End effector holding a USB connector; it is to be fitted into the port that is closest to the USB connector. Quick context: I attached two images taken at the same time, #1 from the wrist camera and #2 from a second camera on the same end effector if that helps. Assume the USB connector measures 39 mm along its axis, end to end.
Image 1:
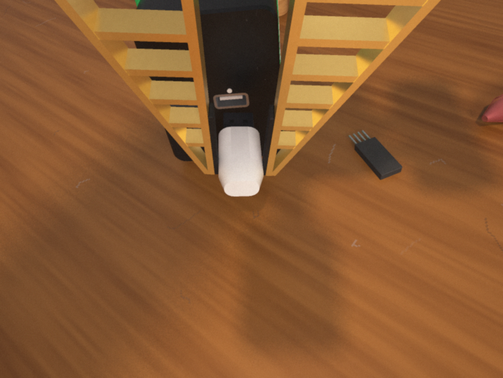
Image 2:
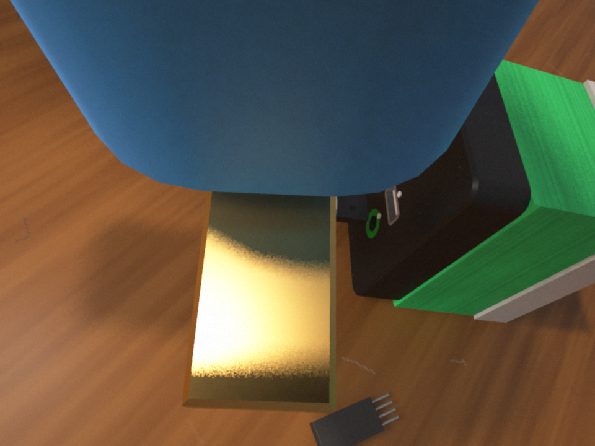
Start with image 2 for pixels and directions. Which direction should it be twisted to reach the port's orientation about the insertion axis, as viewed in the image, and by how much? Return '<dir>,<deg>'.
counterclockwise,7
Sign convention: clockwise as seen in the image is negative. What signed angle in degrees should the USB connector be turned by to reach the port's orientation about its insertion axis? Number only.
7
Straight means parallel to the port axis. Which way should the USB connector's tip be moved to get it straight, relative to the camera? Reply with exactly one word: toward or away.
toward
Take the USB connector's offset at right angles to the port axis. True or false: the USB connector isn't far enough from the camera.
True
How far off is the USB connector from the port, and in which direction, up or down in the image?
2.5 mm down
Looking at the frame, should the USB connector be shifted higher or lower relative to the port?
Higher
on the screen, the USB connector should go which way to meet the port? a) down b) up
b
